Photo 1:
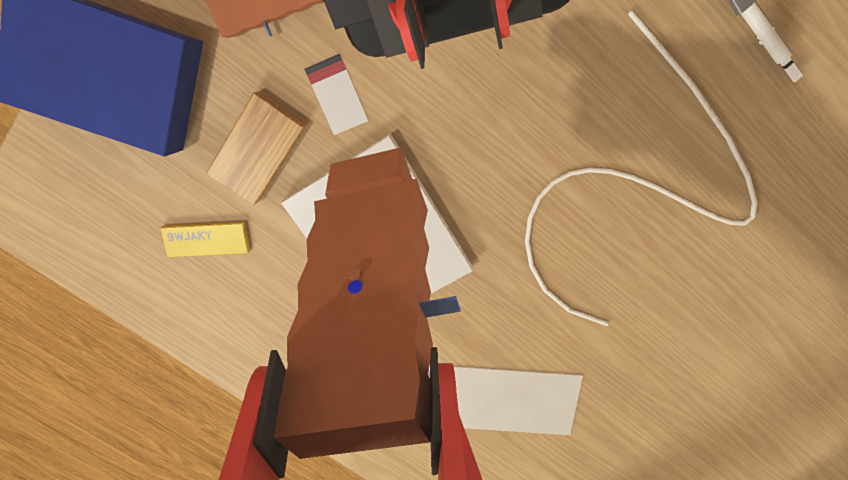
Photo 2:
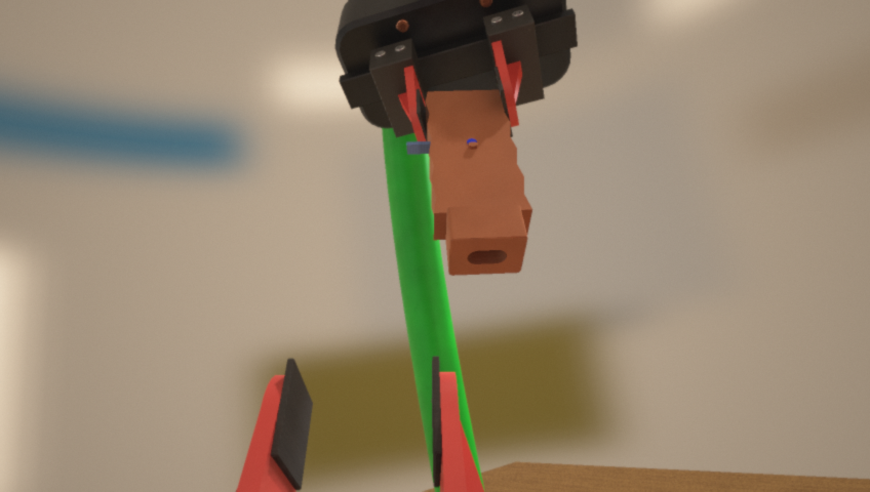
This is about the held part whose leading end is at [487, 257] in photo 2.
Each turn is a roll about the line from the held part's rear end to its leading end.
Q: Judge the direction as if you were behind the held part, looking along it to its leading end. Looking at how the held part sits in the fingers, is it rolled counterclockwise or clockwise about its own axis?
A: Counterclockwise
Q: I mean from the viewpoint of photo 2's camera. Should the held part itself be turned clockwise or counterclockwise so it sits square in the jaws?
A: Counterclockwise
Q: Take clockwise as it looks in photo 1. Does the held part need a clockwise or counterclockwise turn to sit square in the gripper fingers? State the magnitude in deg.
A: Clockwise, 15.6°
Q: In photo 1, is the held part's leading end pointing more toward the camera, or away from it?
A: Away
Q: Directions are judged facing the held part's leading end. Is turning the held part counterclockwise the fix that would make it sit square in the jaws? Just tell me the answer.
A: Yes
